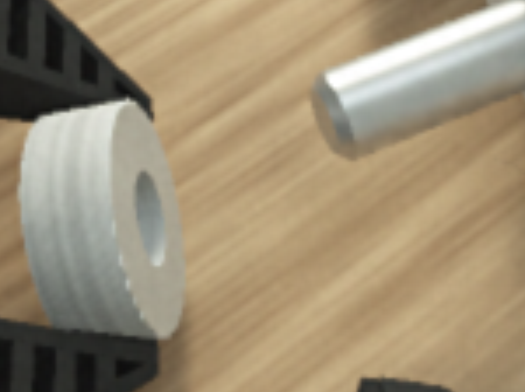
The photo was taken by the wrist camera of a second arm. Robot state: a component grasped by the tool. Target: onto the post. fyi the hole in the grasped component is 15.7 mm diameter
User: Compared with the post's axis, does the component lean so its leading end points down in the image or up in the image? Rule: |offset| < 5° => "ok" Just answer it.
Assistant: down
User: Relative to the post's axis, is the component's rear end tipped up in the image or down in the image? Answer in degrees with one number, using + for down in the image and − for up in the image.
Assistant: -12
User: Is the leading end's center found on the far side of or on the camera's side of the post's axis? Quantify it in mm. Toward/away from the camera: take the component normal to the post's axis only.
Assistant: Unclear from this view: probably between 4.0 mm to the far side and 15.0 mm to the far side. A closer look or another angle would help.
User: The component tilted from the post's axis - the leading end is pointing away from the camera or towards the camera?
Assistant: towards
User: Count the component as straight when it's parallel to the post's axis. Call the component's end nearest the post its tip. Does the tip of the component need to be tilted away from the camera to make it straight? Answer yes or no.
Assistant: yes
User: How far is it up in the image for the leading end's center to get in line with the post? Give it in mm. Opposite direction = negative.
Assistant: 4.0
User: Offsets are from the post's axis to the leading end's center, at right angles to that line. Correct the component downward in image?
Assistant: No
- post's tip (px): (324, 121)
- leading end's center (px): (150, 217)
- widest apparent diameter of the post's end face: 70 px
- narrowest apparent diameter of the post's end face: 15 px
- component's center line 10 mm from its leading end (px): (91, 228)
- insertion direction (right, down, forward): [0.91, -0.36, 0.19]
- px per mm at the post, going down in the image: 6.3
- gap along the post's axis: 30.8 mm
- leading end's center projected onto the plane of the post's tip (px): (324, 147)
